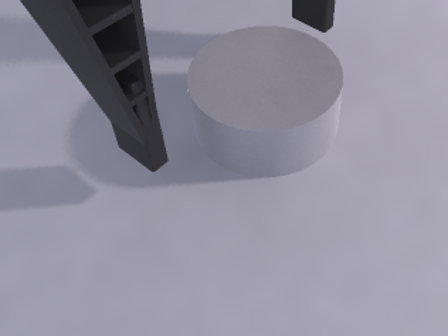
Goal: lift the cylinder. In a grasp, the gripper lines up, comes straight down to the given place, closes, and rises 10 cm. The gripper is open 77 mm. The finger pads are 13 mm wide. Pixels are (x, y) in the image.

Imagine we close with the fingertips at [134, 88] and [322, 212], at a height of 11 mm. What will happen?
A finger catches its edge, and pushes it aside.
